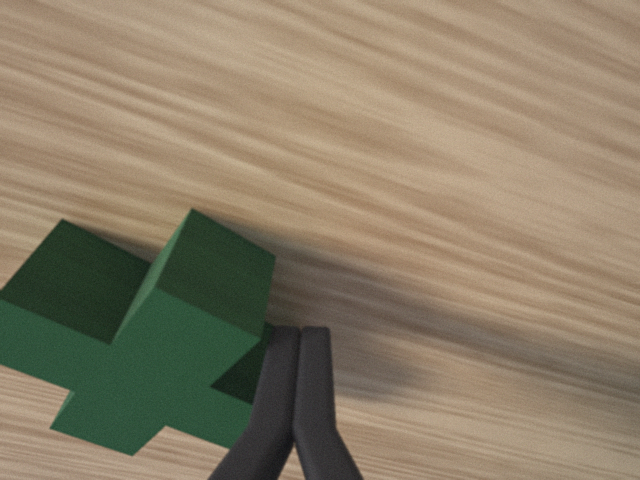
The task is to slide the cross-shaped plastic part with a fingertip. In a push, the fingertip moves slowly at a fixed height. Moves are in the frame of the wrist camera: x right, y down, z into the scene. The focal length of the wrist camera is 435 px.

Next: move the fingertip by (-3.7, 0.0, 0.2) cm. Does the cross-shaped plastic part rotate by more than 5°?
Yes.
